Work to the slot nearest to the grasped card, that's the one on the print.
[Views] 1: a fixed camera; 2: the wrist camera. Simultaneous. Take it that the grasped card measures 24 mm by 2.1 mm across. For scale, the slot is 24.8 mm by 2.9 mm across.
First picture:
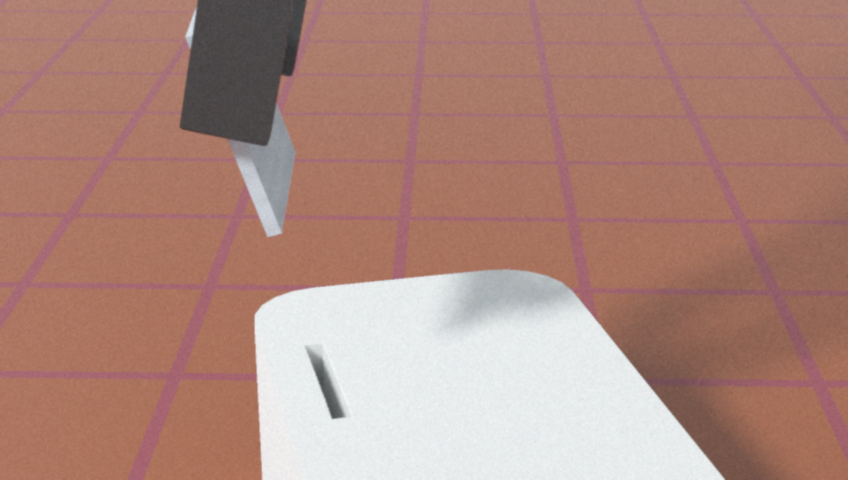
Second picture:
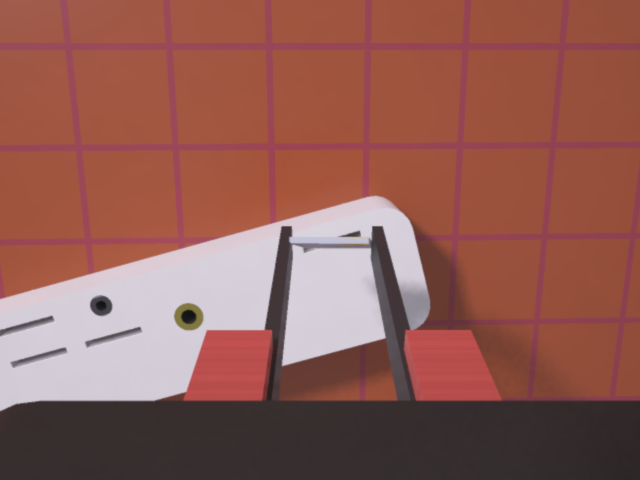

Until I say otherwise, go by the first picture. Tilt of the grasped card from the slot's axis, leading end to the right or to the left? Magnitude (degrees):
Right, 17°

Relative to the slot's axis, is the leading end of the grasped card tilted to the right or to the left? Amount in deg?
Right, 17°

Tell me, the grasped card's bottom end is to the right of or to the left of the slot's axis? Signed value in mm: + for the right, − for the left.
-5.7

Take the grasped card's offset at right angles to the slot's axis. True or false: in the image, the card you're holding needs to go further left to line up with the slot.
False

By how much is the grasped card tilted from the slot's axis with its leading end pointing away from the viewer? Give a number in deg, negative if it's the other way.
7

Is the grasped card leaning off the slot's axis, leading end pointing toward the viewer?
No

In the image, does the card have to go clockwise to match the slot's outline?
No.

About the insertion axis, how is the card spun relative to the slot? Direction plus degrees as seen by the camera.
CW 15°

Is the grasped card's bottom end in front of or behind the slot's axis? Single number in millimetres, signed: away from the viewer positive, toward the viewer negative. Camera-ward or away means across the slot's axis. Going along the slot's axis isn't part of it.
1.4

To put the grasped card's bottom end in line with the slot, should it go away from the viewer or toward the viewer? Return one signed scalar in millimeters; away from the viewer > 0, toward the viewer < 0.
-1.4
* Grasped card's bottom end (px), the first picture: (282,193)
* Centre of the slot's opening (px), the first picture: (327,378)
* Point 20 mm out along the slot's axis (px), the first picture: (323,260)
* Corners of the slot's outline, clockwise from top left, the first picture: (304,344), (322,342), (352,416), (332,418)
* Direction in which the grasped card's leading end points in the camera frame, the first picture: [0.28, 0.82, 0.50]
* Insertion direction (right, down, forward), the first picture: [0.00, 0.92, 0.39]
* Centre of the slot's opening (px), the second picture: (332,242)
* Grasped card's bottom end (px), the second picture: (338,245)
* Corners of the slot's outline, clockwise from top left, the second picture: (302,246), (360,230), (361,237), (304,253)
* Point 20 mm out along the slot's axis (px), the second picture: (334,254)
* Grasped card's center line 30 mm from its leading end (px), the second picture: (329,240)
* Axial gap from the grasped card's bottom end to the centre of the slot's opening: 30.4 mm
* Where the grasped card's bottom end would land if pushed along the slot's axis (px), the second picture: (333,228)
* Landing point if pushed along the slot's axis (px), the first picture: (290,375)

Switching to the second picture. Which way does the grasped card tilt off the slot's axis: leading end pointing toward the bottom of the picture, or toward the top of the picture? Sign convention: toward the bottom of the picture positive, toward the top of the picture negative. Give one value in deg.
16
